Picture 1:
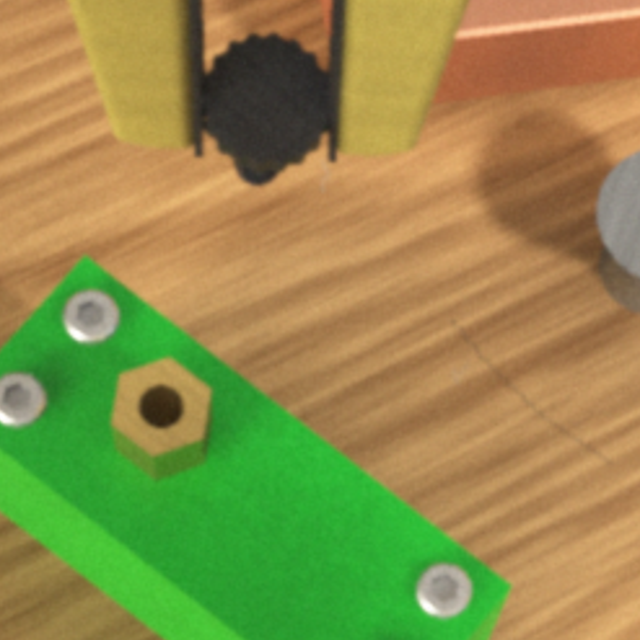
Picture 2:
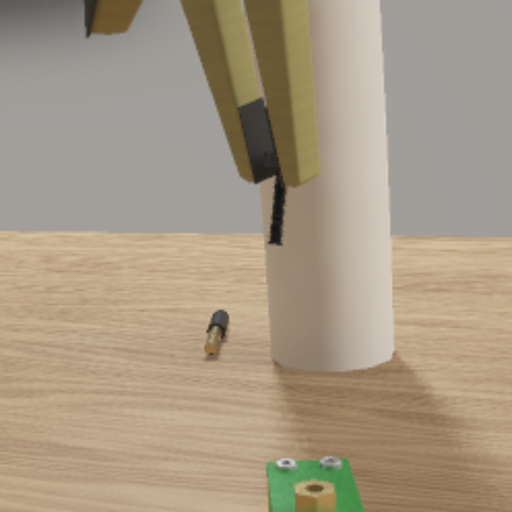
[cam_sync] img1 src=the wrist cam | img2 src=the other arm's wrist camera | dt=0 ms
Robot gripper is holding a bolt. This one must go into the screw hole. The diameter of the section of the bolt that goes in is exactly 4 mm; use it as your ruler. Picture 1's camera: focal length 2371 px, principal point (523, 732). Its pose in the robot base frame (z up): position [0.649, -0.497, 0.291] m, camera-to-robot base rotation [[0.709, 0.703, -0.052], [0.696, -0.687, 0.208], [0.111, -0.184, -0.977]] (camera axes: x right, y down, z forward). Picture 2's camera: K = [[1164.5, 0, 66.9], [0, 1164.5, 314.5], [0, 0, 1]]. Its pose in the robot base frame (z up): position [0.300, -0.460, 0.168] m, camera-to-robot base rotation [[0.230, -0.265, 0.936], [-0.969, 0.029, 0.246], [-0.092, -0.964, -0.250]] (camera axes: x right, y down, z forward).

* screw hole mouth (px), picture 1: (161, 406)
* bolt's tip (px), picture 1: (257, 162)
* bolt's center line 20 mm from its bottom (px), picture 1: (266, 106)
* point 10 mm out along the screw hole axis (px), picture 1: (157, 375)
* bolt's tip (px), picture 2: (275, 244)
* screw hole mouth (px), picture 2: (314, 488)
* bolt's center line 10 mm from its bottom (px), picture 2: (278, 204)
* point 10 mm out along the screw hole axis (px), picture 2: (312, 452)
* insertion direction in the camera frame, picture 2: [0.09, 0.96, 0.25]
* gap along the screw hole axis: 62.8 mm
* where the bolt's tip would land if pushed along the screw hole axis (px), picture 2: (286, 477)
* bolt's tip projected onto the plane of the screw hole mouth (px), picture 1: (256, 405)
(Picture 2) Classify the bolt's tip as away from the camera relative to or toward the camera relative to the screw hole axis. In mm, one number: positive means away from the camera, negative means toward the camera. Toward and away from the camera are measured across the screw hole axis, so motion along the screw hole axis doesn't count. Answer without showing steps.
7.4
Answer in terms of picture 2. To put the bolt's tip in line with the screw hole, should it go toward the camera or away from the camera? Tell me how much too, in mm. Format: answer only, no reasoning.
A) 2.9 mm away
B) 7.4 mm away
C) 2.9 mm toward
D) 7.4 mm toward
D
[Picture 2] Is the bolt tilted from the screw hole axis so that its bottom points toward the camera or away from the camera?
toward
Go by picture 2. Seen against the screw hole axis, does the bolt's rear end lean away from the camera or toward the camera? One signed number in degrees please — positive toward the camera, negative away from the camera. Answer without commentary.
-10
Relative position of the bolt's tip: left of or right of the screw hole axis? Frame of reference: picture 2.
left
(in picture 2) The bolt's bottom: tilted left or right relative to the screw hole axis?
left
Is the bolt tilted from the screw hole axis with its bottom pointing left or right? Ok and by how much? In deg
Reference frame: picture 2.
left, 8°
